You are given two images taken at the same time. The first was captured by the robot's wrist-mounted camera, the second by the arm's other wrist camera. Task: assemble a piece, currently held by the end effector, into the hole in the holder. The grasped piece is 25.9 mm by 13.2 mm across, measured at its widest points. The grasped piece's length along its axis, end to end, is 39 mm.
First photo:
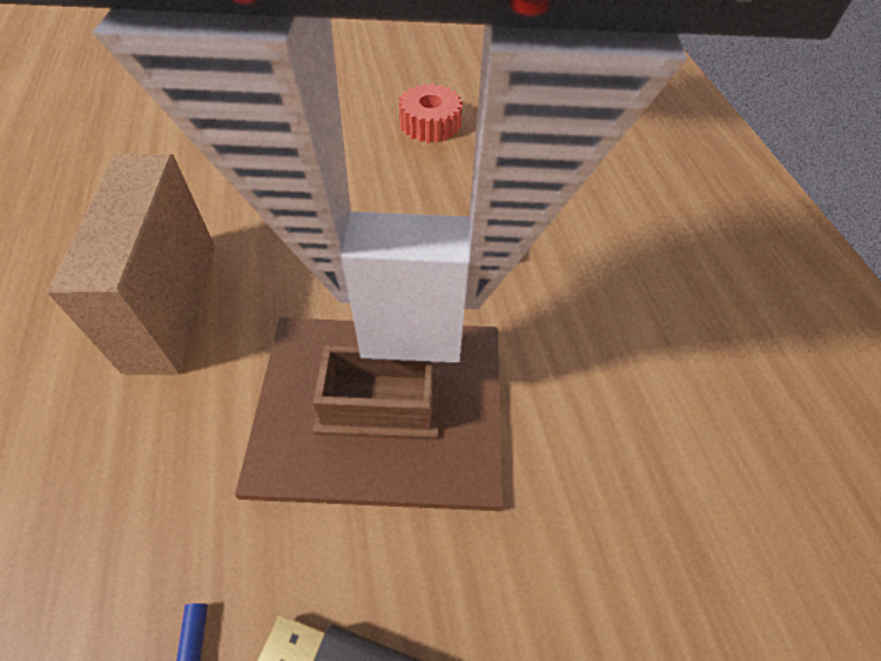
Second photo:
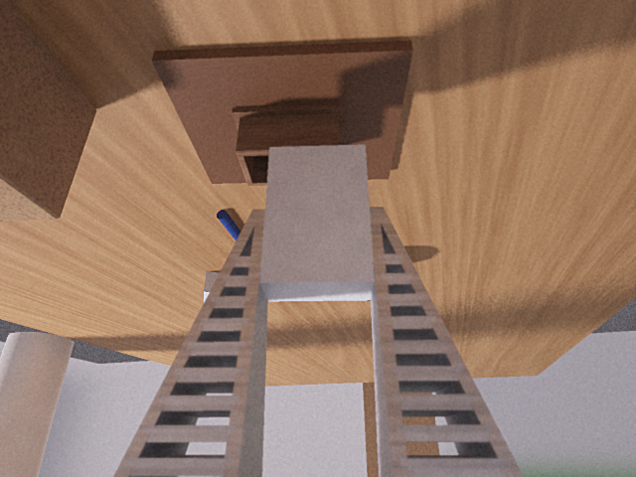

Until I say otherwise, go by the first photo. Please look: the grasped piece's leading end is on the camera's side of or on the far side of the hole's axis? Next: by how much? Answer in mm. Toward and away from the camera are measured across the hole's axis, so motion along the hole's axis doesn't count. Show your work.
The first photo: leading end at [411, 339], hole at [375, 375]
The second photo: leading end at [318, 161], hole at [290, 169]
Let g be the gap along the axis, d the offset away from the first photo's camera, and s the offset to the right in the first photo
s ≈ 10.6 mm
In the first photo it looks 8.1 mm out along the axis: 0.5 g + 0.86 d - 0.06 s = 8.1
In the second photo it looks -2.6 mm out along the axis: 0.8 g - 0.58 d - 0.18 s = -2.6
Solving: g = 4.6 mm, d = 7.5 mm
Final answer: Far side, 7.5 mm
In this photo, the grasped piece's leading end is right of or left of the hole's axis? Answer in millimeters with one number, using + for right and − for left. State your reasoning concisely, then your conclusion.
Leading end at [411, 339], hole at [375, 375]
Gap along the axis ≈ 4.5 mm
Pushed straight in, it lands at [412, 348]
Its miss has a component of 39.1 px right
Scale that way ≈ 3.7 px/mm
Offset = 39.1 / 3.7 = 10.6 mm
Final answer: 10.6
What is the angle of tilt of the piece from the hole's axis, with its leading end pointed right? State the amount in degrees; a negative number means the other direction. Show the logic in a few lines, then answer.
Leading end at [411, 339]
30 mm back along its center line: [408, 265]
If it were straight, that would be at [408, 265]
The difference has a component of 0.3 px left
At about 4.46 px/mm, that's 0.3 / 4.46 = 0.1 mm
Its rear end leans asin(0.1 / 30) = 0° that way
Final answer: 0
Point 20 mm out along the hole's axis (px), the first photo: [368, 333]
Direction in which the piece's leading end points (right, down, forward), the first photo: [-0.02, 0.57, 0.82]
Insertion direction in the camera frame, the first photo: [-0.02, 0.57, 0.82]
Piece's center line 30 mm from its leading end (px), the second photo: [318, 257]
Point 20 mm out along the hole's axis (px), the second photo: [287, 225]
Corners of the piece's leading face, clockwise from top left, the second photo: [269, 147], [365, 144], [362, 174], [276, 176]
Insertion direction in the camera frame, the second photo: [0.00, -0.89, 0.46]
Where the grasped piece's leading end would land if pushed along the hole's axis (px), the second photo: [318, 148]
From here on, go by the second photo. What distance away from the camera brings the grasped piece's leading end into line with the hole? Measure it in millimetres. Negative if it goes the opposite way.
9.9
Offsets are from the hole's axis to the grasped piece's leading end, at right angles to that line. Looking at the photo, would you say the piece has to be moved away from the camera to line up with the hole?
Yes
